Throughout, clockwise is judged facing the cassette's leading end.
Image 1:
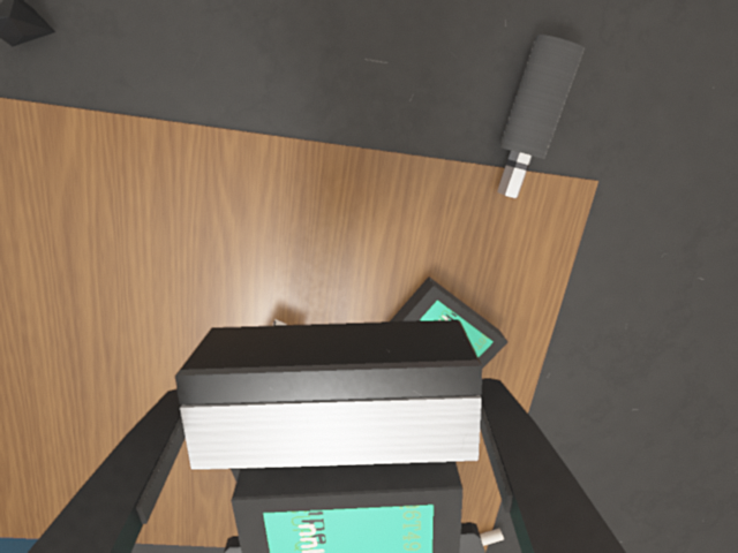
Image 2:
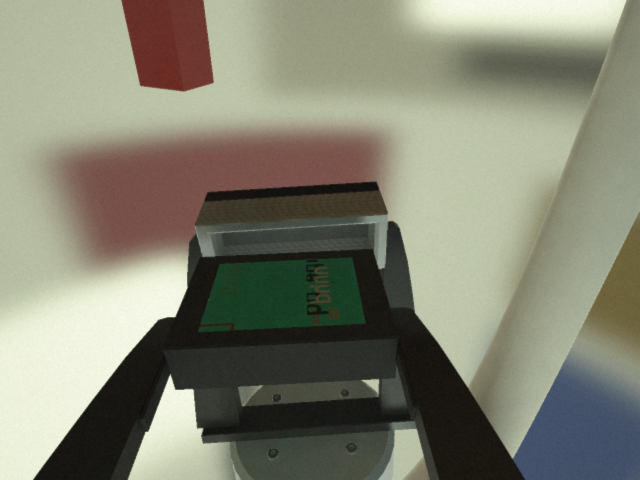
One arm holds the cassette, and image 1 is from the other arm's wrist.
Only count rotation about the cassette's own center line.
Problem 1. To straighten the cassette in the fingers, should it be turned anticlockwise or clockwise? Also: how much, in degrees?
0.0°
